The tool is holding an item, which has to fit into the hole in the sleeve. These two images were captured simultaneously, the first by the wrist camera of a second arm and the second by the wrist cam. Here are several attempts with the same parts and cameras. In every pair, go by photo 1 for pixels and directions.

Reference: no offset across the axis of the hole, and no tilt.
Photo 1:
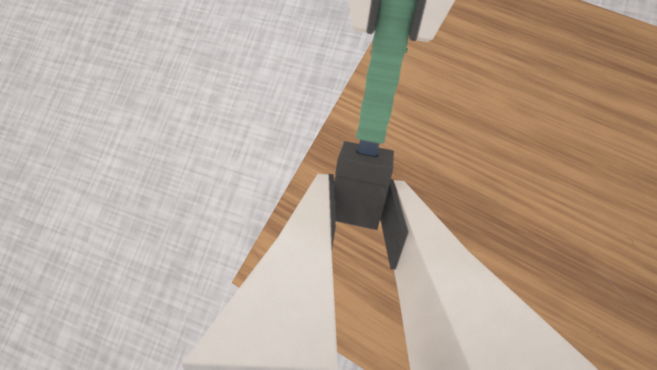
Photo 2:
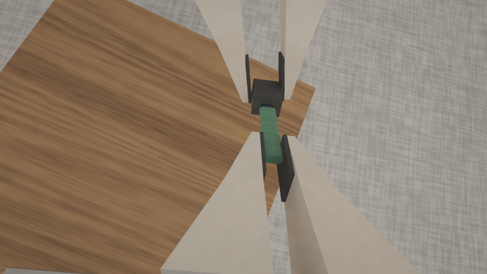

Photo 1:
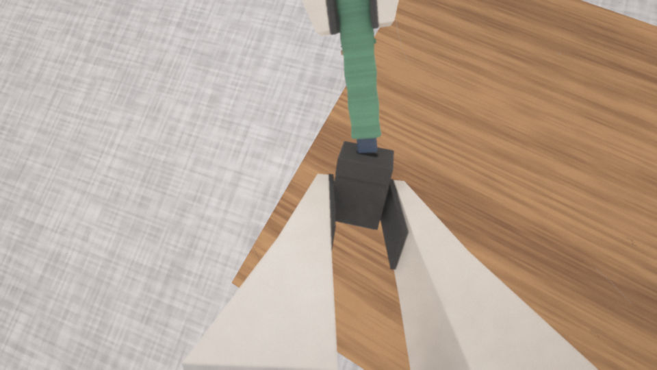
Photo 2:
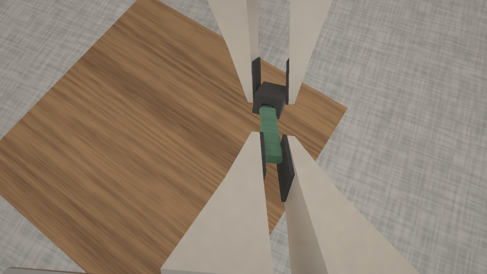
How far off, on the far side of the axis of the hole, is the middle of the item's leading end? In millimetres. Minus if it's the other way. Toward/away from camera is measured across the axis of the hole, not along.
0
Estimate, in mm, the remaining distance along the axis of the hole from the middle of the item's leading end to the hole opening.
1 mm

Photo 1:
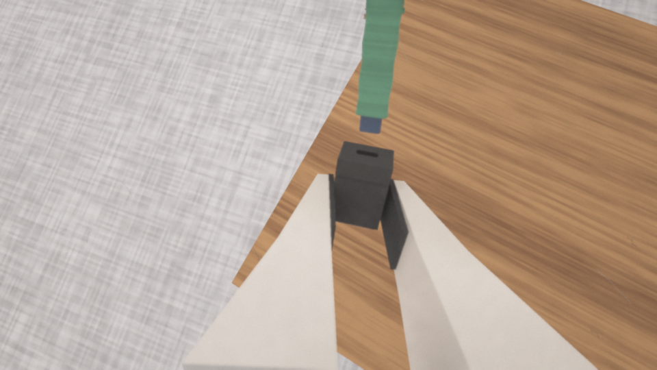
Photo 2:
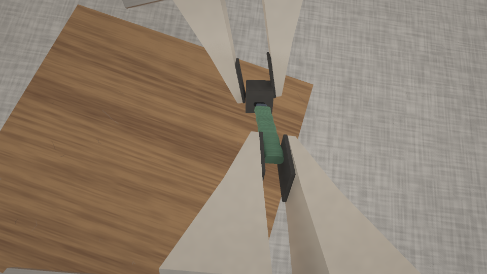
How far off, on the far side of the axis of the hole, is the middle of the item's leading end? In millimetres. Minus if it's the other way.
-4
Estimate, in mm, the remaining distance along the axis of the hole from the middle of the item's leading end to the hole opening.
9 mm
